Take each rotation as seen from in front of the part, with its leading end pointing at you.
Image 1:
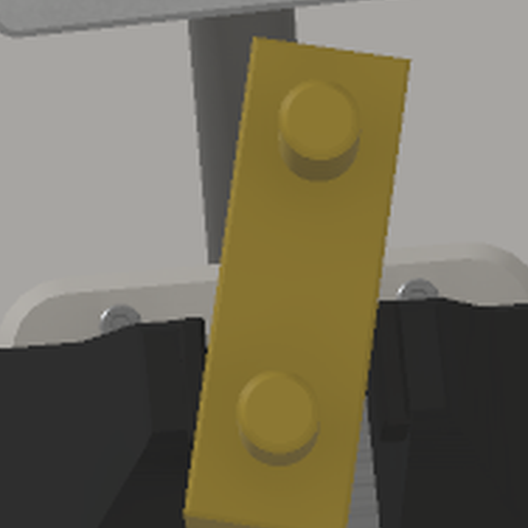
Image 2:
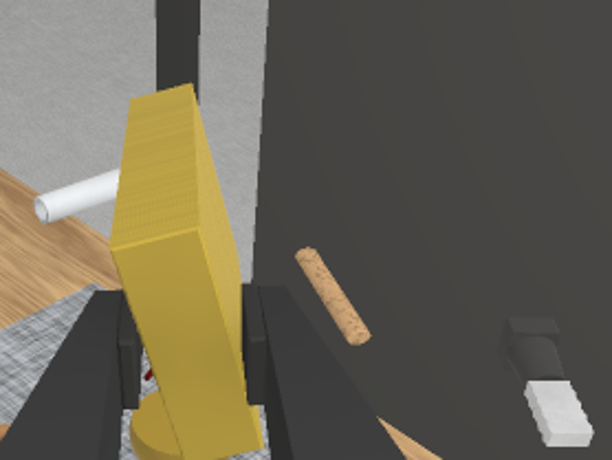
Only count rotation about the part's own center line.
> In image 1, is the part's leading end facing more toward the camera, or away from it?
Toward
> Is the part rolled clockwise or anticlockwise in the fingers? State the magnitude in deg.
Clockwise, 14°
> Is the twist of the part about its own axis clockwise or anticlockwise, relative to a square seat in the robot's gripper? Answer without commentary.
Clockwise
